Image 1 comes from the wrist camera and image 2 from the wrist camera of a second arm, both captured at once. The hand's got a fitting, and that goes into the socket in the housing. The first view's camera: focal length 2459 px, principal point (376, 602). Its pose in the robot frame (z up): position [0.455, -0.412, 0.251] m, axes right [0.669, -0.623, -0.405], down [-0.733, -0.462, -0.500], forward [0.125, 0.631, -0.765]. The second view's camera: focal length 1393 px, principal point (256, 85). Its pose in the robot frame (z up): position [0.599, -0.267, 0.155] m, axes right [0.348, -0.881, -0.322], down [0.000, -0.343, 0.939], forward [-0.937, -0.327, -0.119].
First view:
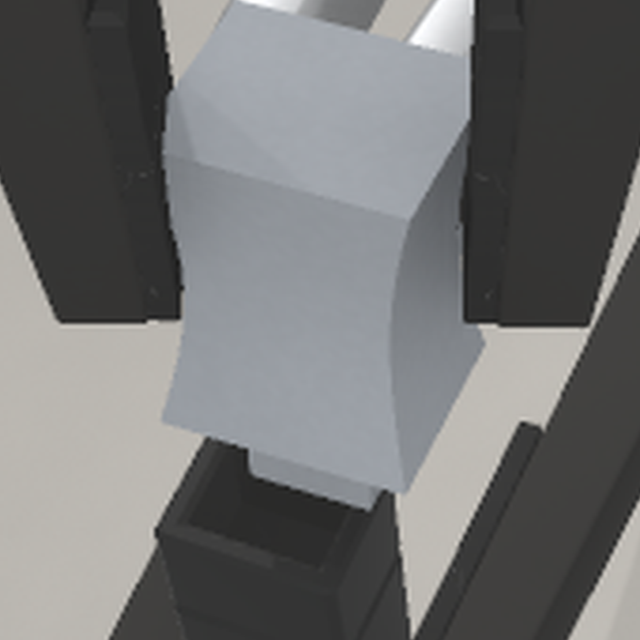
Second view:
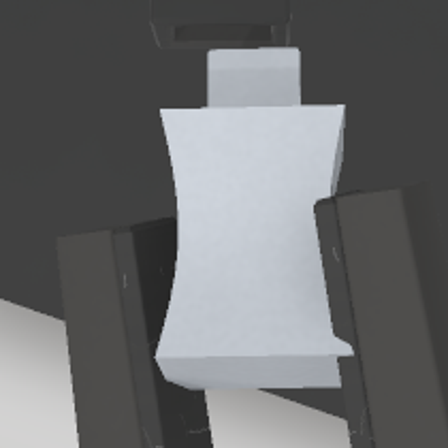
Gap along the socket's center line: 2.9 mm
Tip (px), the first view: (326, 464)
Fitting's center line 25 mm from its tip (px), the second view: (257, 328)
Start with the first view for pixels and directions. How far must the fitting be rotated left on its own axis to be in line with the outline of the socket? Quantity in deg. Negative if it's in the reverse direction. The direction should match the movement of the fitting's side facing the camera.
2
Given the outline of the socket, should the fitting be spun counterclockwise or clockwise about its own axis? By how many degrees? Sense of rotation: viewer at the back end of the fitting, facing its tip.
Clockwise, 2 degrees
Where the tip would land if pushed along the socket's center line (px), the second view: (254, 30)
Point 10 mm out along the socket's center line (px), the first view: (255, 412)
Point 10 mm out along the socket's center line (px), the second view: (221, 140)
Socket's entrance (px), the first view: (272, 501)
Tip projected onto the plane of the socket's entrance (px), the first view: (330, 489)
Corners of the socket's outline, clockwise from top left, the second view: (169, 27), (271, 26), (271, 45), (174, 45)
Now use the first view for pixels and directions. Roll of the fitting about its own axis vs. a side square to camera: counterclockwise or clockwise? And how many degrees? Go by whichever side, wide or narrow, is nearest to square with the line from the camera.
Clockwise, 23 degrees
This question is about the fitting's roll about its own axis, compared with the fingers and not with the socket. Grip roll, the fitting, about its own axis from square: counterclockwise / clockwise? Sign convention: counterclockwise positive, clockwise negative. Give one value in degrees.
-21
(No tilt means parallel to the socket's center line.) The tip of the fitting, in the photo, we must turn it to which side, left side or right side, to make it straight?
right
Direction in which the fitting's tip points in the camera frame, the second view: [-0.01, -0.92, 0.39]
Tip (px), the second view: (254, 60)
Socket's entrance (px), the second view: (221, 36)
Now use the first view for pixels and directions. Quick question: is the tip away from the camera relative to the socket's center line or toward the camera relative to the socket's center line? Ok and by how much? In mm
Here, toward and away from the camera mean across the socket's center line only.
Away, 0.1 mm
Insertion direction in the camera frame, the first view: [0.07, 0.51, 0.86]
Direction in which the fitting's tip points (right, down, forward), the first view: [0.00, 0.63, 0.77]
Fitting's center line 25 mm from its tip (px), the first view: (320, 159)
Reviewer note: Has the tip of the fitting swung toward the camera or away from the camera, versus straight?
The tip has swung 8° toward the camera.
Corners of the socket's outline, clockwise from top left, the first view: (228, 440), (360, 483), (318, 564), (185, 520)
